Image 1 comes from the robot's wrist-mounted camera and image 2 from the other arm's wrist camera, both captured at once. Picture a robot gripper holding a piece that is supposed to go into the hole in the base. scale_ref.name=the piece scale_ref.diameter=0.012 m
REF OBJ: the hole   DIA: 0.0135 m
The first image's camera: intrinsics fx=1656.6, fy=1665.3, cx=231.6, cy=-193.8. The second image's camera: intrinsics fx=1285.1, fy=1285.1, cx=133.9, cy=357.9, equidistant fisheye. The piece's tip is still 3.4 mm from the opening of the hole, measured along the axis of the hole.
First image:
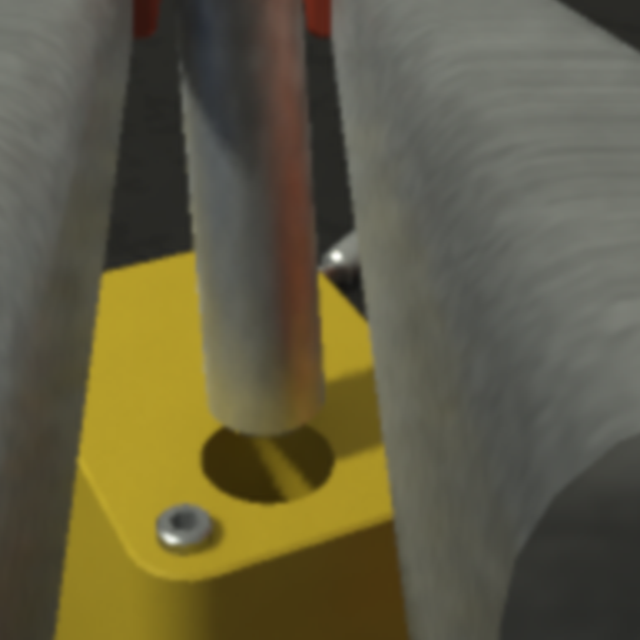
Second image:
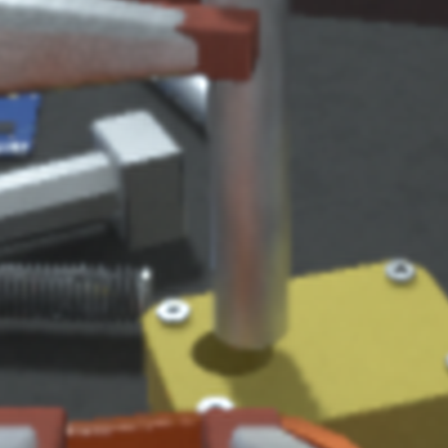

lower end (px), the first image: [267, 409]
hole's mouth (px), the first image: [267, 458]
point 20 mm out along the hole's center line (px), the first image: [268, 280]
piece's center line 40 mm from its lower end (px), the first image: [241, 43]
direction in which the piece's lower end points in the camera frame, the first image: [0.07, 0.96, 0.27]
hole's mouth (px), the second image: [232, 350]
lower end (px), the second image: [251, 335]
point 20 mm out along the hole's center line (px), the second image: [228, 244]
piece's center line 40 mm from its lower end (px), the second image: [247, 99]
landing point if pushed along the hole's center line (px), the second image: [251, 352]
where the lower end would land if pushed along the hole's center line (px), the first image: [267, 438]
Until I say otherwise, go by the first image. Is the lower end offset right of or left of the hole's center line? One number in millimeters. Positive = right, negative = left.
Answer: 0.0
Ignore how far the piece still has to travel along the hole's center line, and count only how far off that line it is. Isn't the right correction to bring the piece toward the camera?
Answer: Yes
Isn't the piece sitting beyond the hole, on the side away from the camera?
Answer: Yes
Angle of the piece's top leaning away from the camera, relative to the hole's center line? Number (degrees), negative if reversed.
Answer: 0
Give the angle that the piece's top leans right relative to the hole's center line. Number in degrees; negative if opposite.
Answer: -4
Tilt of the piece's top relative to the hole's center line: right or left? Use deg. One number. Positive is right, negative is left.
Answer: -4
